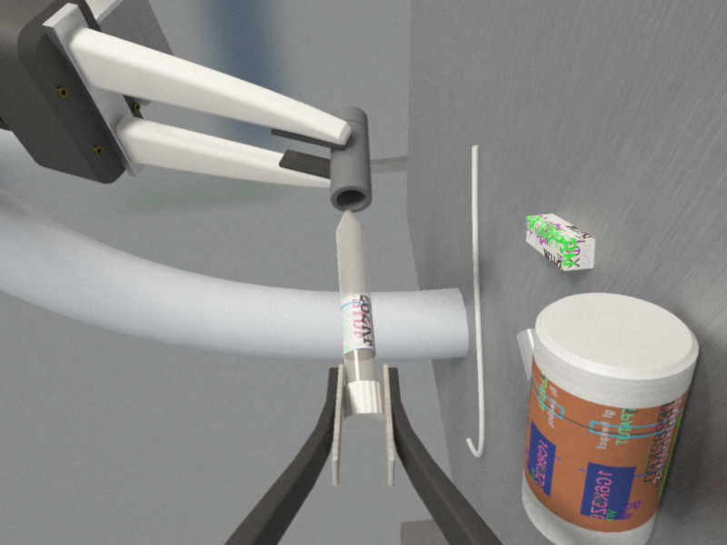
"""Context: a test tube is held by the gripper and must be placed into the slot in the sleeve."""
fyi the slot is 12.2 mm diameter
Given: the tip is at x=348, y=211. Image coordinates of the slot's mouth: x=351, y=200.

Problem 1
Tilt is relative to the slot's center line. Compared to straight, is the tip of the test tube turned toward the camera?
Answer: Yes
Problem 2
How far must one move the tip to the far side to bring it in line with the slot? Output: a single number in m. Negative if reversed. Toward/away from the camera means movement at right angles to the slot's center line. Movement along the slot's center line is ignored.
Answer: 0.0025
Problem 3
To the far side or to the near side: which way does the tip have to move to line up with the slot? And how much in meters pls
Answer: 0.0025 m to the far side
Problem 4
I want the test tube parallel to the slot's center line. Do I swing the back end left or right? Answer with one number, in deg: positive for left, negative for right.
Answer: 3
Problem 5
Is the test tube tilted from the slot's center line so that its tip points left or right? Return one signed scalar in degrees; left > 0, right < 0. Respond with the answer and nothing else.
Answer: 3
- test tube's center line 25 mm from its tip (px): x=352, y=265
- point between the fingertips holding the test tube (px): x=363, y=375
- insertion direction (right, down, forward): [-0.03, -0.84, 0.55]
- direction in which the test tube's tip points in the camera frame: [-0.08, -0.85, 0.51]
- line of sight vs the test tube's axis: 52°
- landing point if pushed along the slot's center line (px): x=348, y=195
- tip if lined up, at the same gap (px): x=351, y=215
